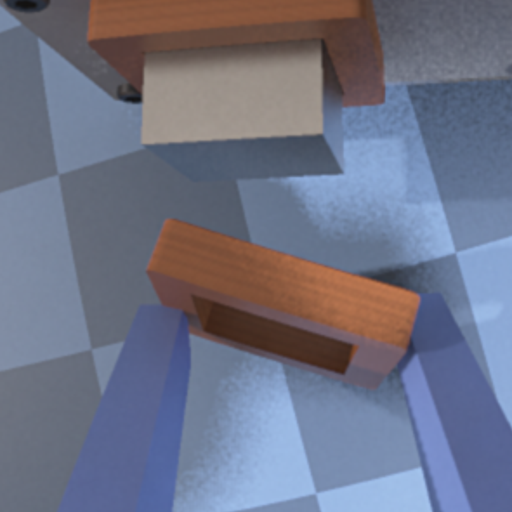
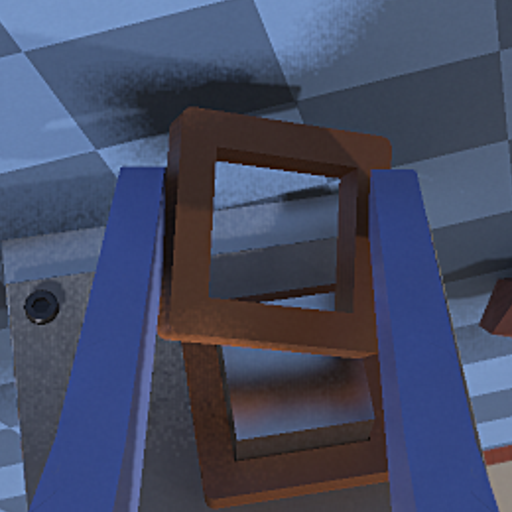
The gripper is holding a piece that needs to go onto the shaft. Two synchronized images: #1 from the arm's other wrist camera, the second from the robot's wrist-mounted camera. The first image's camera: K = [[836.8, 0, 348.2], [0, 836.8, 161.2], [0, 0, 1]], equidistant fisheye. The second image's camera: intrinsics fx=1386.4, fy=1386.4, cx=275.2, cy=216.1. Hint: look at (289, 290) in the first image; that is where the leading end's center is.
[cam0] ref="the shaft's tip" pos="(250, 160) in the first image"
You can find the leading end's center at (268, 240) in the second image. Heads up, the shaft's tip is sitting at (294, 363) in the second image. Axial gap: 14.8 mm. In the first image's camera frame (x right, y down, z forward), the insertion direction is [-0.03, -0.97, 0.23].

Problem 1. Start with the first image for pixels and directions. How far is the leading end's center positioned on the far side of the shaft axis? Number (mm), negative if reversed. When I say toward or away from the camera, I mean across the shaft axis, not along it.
13.6

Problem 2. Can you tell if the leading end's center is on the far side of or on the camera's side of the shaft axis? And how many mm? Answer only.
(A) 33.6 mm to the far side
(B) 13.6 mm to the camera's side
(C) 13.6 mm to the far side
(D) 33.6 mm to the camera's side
C

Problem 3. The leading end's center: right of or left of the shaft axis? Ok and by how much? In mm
Right, 4.8 mm

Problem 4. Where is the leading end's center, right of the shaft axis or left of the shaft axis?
Right

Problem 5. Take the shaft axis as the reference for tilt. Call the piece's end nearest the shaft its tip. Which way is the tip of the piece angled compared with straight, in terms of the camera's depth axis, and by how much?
Away from the camera, 11°

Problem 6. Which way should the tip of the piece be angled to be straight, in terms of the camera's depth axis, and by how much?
Toward the camera, 11°

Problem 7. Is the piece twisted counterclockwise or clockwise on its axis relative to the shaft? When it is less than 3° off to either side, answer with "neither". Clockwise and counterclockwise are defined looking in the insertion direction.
Clockwise

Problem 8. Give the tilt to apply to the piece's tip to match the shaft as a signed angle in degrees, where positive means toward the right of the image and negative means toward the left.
-18°

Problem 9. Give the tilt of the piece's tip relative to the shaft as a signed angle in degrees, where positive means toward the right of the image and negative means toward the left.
+18°

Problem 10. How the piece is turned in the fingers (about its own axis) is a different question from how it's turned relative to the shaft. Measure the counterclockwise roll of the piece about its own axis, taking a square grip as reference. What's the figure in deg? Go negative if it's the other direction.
-2

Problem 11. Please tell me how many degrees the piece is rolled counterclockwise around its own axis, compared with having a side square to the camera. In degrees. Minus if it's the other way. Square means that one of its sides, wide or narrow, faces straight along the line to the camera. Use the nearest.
3
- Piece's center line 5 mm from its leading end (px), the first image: (277, 324)
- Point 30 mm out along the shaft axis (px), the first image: (253, 410)
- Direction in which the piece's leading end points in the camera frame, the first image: [0.27, -0.87, 0.42]
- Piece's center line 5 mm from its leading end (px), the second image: (280, 233)
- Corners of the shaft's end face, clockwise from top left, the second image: (215, 309), (348, 290), (375, 418), (236, 440)
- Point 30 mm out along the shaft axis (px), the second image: (305, 290)
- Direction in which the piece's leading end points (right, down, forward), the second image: [-0.34, 0.21, 0.92]
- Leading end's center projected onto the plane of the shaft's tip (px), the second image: (265, 278)
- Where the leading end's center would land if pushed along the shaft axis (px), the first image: (287, 183)
